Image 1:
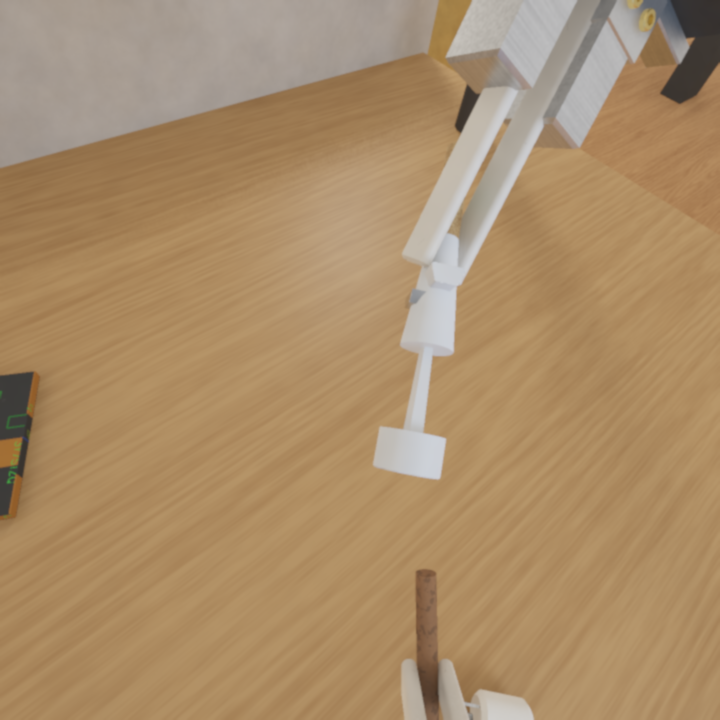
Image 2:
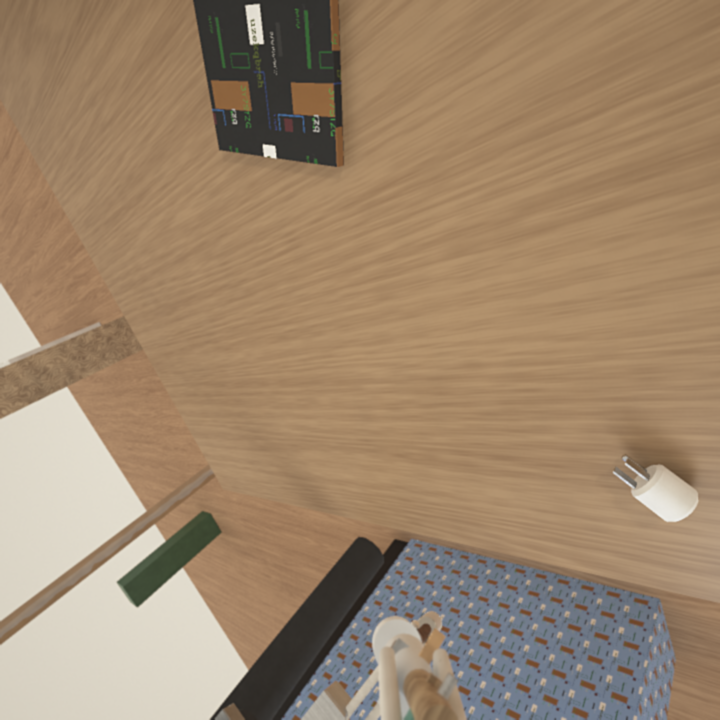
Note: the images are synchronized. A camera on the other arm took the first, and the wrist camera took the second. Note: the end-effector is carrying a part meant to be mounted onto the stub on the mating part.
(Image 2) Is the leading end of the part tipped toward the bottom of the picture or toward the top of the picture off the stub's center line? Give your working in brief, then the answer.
Leading end at [395, 642]
50 mm back along its center line: [412, 675]
If it were straight, that would be at [371, 662]
The difference has a component of 11.9 px toward the bottom of the picture
At about 4.58 px/mm, that's 11.9 / 4.58 = 2.6 mm
Its rear end leans asin(2.6 / 50) = 3° that way, so its leading end points toward the top of the picture
Answer: up

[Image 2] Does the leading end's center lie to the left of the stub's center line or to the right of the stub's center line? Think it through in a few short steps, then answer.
Leading end at [395, 642], stub at [416, 640]
Gap along the axis ≈ 25.3 mm
Pushed straight on, it lands at [403, 635]
Its miss has a component of 13.1 px left
Scale that way ≈ 2.45 px/mm
Offset = 13.1 / 2.45 = 5.3 mm
Answer: left

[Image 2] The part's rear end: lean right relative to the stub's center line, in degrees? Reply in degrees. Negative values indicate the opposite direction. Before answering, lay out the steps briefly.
Leading end at [395, 642]
50 mm back along its center line: [412, 675]
If it were straight, that would be at [371, 662]
The difference has a component of 40.6 px right
At about 3.79 px/mm, that's 40.6 / 3.79 = 10.7 mm
Its rear end leans asin(10.7 / 50) = 12° that way, so its leading end points left
Answer: +12

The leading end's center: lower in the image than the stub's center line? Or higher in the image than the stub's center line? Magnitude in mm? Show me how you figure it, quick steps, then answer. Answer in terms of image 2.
Leading end at [395, 642], stub at [416, 640]
Gap along the axis ≈ 25.3 mm
Pushed straight on, it lands at [403, 635]
Its miss has a component of 4.0 px toward the top of the picture
Scale that way ≈ 2.87 px/mm
Offset = 4.0 / 2.87 = 1.4 mm
Answer: higher, 1.4 mm
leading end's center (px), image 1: [406, 472]
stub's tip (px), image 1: [425, 573]
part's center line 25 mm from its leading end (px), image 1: [422, 374]
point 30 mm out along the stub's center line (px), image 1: [423, 452]
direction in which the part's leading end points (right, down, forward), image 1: [-0.18, 0.97, -0.18]
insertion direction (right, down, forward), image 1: [0.01, 1.00, -0.07]
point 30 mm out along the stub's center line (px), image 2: [409, 649]
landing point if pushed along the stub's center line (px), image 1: [407, 577]
